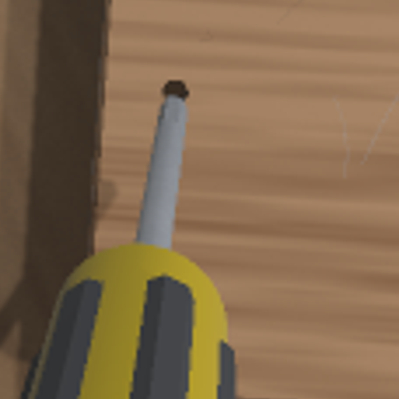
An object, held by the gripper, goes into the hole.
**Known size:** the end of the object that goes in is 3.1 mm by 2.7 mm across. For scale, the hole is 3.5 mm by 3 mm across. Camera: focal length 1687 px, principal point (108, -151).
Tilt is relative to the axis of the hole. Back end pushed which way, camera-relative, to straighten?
Away from the camera.
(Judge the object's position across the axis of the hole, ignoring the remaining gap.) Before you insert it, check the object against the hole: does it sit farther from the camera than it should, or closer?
Closer
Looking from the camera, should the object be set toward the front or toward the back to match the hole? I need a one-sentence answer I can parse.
It should be set toward the back.
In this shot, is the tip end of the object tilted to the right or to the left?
It's tilted to the right.
